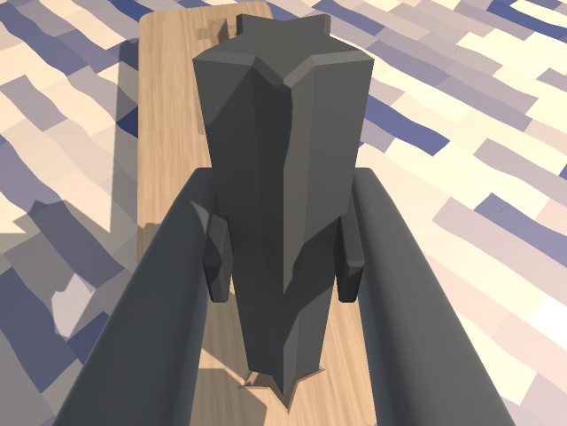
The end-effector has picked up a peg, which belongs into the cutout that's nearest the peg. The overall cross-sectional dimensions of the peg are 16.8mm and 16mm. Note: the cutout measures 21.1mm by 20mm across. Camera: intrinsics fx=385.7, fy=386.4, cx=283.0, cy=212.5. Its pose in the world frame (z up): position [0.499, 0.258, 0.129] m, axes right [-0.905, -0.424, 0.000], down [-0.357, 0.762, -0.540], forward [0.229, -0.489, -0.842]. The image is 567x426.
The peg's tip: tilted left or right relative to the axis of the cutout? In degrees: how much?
0°
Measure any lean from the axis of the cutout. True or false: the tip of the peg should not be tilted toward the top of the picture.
False
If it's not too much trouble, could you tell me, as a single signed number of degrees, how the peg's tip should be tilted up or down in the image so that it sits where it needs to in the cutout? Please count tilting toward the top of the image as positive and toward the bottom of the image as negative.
+9°
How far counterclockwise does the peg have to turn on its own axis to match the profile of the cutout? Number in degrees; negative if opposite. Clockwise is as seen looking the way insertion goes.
11
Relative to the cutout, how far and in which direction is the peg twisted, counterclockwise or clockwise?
It's twisted 11° clockwise.
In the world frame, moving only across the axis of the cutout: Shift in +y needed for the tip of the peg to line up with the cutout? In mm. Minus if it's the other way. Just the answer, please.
-0.1
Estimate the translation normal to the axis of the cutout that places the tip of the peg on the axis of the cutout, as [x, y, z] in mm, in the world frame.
[1.4, -0.1, 0.0]
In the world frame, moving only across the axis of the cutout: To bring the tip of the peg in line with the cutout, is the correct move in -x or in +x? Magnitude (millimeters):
1.4 mm +x
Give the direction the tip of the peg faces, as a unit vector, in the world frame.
[-0.07, 0.15, -0.99]
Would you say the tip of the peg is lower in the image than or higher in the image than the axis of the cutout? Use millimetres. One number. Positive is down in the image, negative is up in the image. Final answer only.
0.7
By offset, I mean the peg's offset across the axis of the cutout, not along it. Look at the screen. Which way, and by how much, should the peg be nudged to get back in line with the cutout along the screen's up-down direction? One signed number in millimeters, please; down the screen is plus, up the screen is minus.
-0.7 mm
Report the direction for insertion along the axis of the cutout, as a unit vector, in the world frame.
[0.00, 0.00, -1.00]
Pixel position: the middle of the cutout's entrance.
x=279, y=363
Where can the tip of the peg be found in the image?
x=283, y=360
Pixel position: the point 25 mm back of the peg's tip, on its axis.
x=283, y=312
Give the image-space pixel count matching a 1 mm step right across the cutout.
3.7
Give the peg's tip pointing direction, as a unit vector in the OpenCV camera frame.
[0.00, 0.67, 0.74]
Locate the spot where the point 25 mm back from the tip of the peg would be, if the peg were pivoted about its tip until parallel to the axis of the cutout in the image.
x=283, y=332
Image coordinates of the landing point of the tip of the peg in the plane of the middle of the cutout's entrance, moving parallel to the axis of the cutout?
x=283, y=366
